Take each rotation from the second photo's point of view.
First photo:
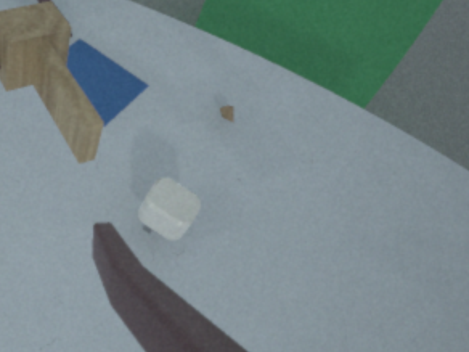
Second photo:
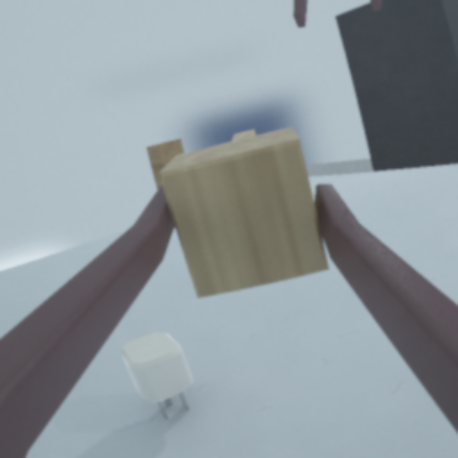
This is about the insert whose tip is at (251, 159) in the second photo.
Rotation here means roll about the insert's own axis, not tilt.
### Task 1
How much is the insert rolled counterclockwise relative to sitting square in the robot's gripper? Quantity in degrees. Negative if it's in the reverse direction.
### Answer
13.8
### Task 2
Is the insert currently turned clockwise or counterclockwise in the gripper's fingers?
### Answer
counterclockwise
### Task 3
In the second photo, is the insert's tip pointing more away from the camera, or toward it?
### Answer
away
